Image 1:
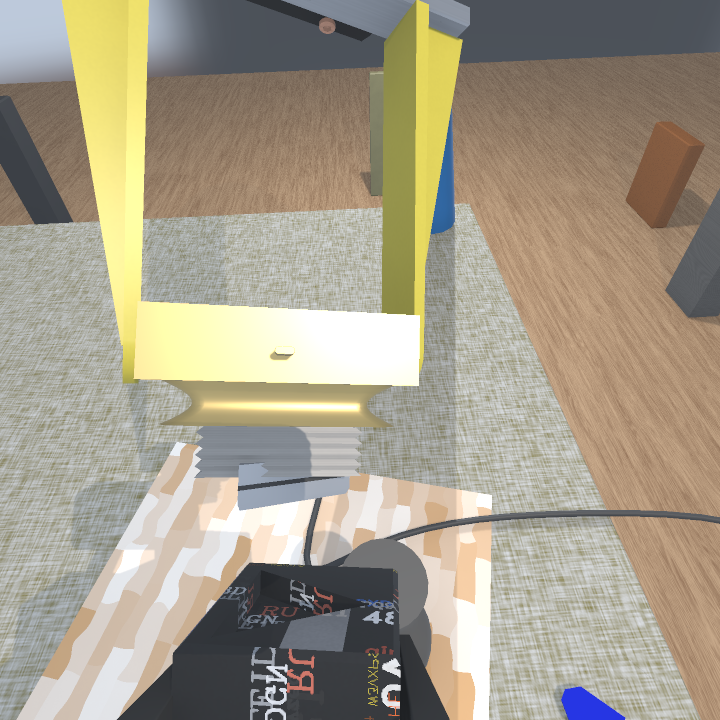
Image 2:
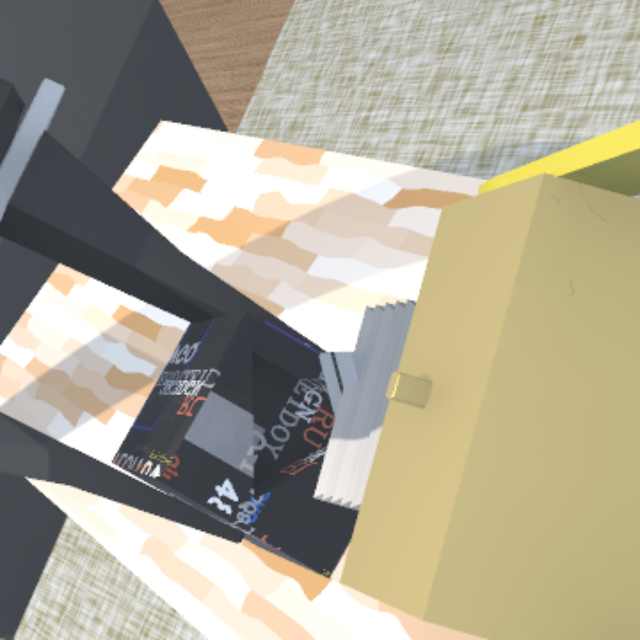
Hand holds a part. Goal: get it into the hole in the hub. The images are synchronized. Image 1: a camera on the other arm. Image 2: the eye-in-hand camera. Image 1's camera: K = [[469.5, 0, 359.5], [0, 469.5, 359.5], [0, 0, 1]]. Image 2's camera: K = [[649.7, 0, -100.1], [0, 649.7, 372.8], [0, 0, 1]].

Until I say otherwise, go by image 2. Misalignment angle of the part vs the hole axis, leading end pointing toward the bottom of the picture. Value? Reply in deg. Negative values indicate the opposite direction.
-0.1
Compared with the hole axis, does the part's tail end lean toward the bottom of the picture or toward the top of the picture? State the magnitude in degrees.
Down, 0.1 degrees
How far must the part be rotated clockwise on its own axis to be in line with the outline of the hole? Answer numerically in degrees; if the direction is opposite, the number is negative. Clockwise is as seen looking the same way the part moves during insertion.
14.0
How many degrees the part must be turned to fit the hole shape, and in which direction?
14.0° clockwise
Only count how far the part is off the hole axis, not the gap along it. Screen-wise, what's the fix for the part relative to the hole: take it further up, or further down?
Take it further down on the screen.
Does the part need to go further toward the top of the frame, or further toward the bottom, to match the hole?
Further toward the bottom
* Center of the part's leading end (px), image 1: (278, 494)
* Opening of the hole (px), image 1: (282, 600)
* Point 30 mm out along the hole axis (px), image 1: (286, 473)
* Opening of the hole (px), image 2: (298, 420)
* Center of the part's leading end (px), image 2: (380, 418)
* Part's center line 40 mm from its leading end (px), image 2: (608, 435)
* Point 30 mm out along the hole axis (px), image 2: (400, 429)
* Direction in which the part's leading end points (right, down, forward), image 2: [0.01, 0.02, 1.00]
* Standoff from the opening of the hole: 25.1 mm
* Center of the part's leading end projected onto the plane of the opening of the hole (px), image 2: (298, 413)
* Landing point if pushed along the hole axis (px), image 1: (275, 601)
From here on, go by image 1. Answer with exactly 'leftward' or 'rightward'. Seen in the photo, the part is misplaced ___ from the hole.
leftward
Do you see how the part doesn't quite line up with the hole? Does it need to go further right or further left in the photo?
It needs to go further right.
